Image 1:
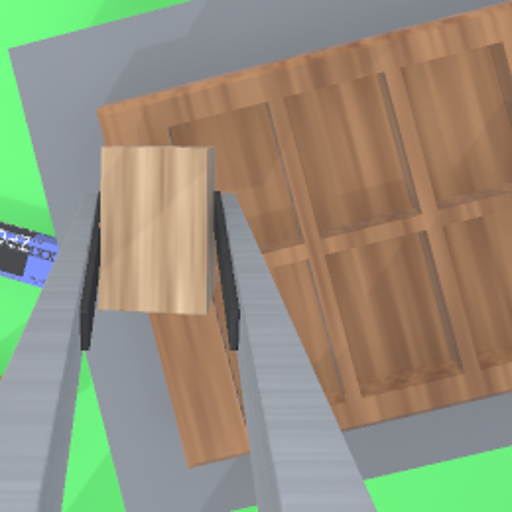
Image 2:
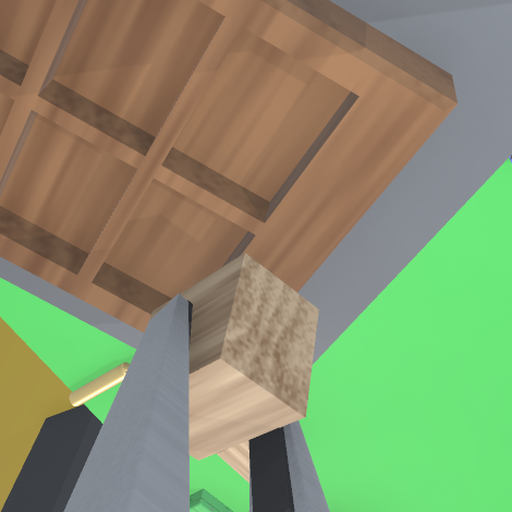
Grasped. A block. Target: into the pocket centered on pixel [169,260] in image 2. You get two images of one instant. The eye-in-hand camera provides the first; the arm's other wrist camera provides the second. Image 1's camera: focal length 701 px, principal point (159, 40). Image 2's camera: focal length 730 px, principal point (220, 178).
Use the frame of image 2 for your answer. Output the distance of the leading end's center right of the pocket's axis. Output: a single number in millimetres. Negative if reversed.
16
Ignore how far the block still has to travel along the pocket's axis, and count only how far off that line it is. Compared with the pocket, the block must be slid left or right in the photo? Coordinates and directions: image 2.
Left
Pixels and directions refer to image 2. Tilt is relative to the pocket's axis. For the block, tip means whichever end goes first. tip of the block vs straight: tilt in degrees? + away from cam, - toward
-9°
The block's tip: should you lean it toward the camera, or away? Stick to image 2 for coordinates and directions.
away
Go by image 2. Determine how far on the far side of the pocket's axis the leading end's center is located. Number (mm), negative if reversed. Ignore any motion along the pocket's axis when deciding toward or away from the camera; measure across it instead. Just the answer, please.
2
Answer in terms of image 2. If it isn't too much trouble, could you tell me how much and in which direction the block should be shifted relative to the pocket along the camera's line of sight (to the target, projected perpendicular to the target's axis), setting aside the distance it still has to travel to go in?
2 mm toward the camera
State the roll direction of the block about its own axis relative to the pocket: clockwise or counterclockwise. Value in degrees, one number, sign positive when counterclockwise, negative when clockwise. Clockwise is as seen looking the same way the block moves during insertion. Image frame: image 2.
-15
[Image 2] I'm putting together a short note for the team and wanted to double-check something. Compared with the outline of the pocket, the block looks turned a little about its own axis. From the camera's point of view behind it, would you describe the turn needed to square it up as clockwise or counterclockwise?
Counterclockwise
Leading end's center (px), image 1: (169, 214)
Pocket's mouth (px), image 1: (236, 185)
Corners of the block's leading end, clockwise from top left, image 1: (125, 145), (215, 146), (215, 287), (122, 283)
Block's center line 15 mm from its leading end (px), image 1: (160, 222)
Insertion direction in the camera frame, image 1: [0.04, 0.01, 1.00]
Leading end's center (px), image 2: (232, 310)
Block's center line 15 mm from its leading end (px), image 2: (218, 370)
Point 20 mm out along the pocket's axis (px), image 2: (144, 323)
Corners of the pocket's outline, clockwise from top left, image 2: (153, 178), (255, 235), (183, 331), (91, 282)
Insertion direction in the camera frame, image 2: [0.19, -0.52, 0.84]
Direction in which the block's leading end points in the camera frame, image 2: [0.20, -0.65, 0.74]
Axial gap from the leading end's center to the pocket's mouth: 6 mm
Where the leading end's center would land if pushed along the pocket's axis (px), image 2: (237, 291)
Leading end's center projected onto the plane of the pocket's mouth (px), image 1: (170, 208)
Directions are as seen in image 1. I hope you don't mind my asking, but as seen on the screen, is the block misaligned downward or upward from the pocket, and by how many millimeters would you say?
Downward, 5 mm
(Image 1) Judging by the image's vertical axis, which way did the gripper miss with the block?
Down
